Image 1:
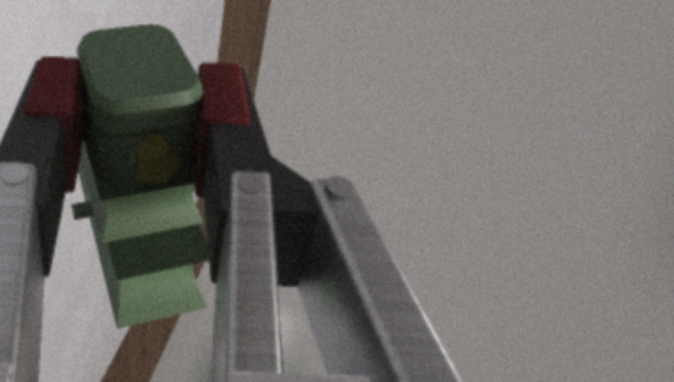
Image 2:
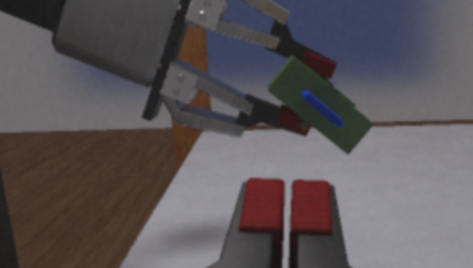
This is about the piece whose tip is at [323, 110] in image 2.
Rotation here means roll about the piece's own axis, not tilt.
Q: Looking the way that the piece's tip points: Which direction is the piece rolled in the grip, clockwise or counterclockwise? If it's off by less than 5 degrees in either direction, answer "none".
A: counterclockwise
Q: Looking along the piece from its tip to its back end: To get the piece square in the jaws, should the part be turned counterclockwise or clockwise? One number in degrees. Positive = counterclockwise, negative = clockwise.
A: 17
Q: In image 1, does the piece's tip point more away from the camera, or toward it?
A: away
